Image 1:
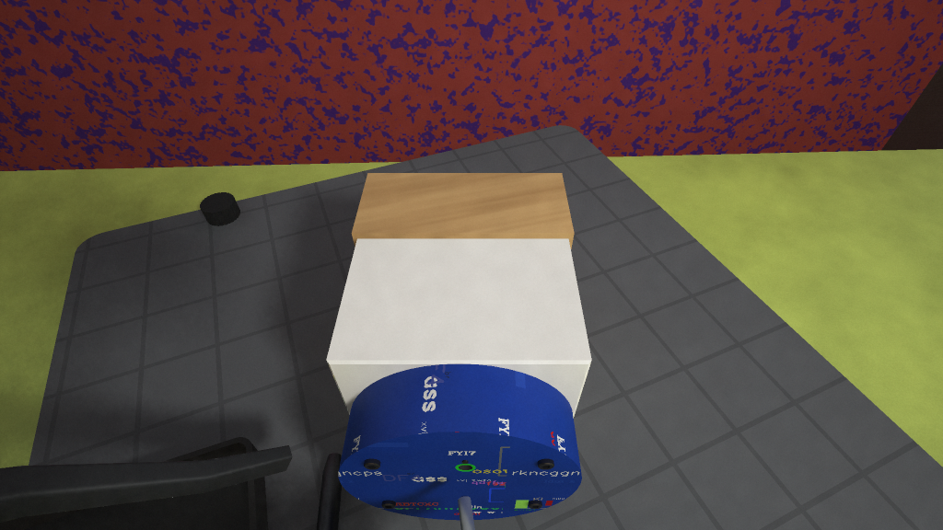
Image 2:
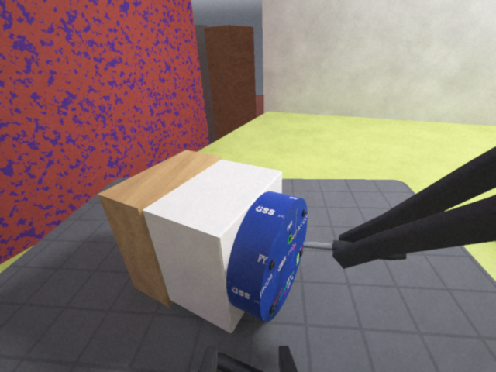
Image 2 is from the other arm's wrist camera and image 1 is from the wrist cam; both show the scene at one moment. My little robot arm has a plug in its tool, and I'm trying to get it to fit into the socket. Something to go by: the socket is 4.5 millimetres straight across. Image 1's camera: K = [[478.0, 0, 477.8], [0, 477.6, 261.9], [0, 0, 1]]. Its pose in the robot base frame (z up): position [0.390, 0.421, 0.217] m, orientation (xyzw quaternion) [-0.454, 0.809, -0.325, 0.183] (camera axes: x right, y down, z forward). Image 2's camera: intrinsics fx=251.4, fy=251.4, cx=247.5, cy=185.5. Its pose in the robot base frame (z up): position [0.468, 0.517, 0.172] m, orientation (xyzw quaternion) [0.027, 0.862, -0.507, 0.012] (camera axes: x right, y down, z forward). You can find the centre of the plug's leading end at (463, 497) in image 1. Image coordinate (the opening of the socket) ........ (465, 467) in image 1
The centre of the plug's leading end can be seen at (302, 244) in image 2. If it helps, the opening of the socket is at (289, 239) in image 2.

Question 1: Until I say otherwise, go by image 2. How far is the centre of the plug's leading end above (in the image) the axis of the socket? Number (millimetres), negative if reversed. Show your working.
Tip at (302, 244), socket at (289, 239)
Gap along the axis ≈ 8.8 mm
Pushed straight in, it lands at (289, 240)
Its miss has a component of 0.9 px down in the image
Scale that way ≈ 1.59 px/mm
Offset = 0.9 / 1.59 = 0.6 mm
So: -0.6

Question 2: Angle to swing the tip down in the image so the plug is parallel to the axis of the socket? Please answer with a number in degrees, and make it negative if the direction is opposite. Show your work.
Tip at (302, 244)
50 mm back along its center line: (395, 253)
If it were straight, that would be at (393, 273)
The difference has a component of 19.7 px up in the image
At about 1.87 px/mm, that's 19.7 / 1.87 = 10.5 mm
Its rear end leans asin(10.5 / 50) = 12° that way, so its tip points down in the image
So: -12

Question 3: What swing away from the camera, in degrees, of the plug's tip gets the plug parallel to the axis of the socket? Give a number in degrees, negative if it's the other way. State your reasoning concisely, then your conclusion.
If it were straight, the plug would be seen about 78° from end-on
It's seen about 80° from end-on
Its rear end leans 80 - 78 = 2° away from the camera, so its tip points toward the camera
So: 2
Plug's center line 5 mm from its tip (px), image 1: (466, 514)
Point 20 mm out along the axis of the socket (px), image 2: (321, 249)
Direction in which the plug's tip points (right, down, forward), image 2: [-0.92, 0.00, 0.39]
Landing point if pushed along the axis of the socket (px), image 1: (464, 468)
